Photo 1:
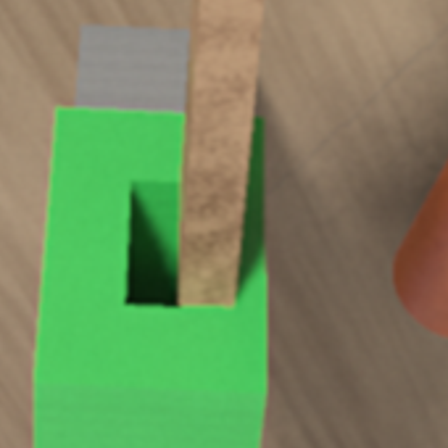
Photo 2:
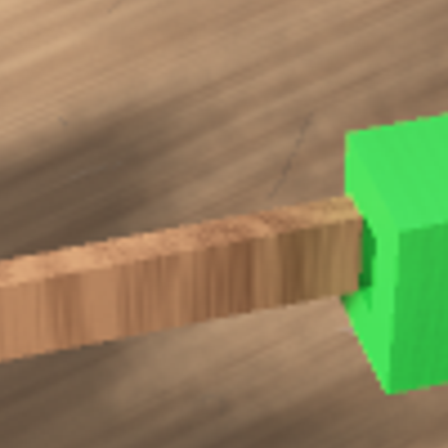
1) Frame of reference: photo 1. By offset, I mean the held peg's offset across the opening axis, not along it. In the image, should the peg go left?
Yes

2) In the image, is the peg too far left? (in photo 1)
No

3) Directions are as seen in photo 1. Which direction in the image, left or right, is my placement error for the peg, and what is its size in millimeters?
Right, 4 mm
